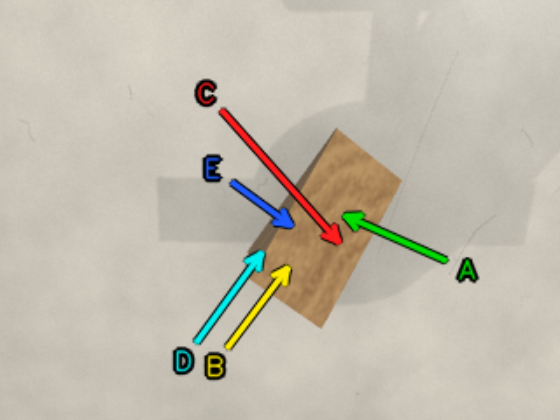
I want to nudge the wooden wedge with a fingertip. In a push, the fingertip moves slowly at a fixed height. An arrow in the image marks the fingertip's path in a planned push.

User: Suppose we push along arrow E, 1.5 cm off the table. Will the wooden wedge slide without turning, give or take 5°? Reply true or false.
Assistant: true
